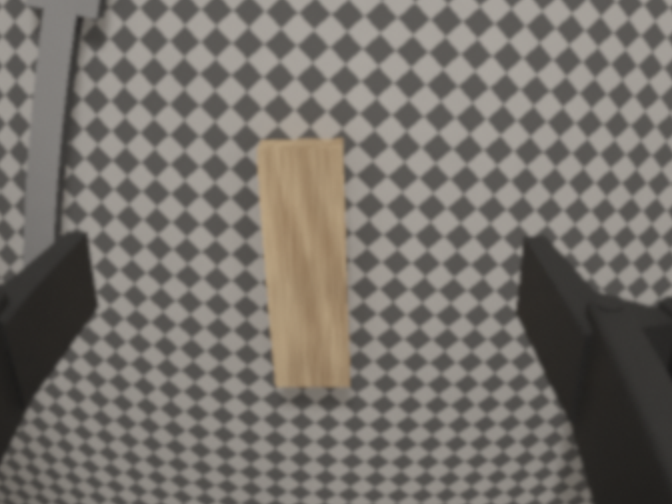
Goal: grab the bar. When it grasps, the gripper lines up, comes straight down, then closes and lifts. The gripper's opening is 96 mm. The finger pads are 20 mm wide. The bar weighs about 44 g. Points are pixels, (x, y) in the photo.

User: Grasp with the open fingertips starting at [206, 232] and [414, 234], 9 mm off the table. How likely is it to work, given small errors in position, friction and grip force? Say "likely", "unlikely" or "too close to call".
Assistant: likely
